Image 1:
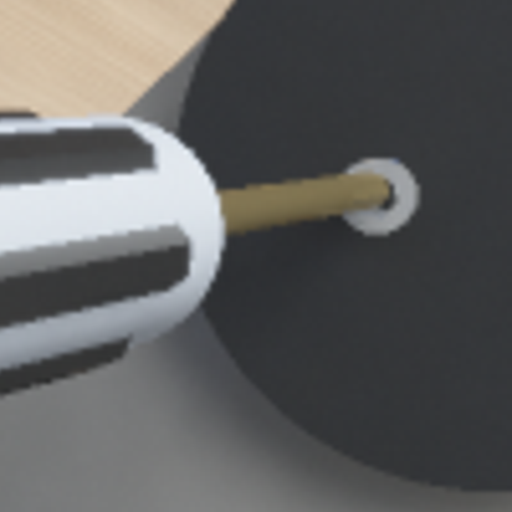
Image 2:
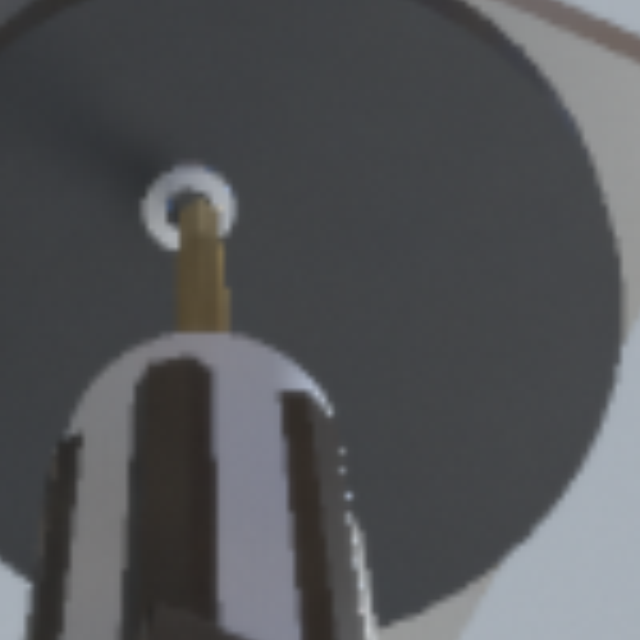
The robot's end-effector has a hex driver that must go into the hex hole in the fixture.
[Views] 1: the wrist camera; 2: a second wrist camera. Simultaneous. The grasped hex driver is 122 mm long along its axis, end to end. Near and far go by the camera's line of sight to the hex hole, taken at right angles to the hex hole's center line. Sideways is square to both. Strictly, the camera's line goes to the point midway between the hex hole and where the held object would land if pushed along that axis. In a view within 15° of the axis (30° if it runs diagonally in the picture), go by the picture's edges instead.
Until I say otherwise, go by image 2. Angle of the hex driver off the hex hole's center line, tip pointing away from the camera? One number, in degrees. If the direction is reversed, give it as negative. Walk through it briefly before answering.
If it were straight, the hex driver would be seen about 23° from end-on
It's seen about 17° from end-on
Its back end leans 23 - 17 = 6° toward the camera, so its tip points away from the camera
Answer: 6

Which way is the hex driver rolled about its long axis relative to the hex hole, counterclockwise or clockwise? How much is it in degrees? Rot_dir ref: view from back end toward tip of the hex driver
Can't tell exactly from this view: somewhere between 12° clockwise and 21° counterclockwise. I'd look again from closer, or from another side.
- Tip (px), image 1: (372, 189)
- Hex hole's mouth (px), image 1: (376, 196)
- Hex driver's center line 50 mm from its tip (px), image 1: (127, 228)
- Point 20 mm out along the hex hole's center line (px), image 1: (316, 224)
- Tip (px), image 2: (200, 219)
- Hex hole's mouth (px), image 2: (188, 210)
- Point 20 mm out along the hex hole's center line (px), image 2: (182, 315)
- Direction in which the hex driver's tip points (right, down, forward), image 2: [0.00, -0.19, 0.98]
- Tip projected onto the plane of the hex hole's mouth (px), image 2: (201, 209)
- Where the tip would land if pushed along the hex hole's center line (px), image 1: (378, 186)

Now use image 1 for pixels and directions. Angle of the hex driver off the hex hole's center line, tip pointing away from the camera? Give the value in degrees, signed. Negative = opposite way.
-4

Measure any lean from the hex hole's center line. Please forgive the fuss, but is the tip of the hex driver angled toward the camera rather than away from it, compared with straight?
Yes
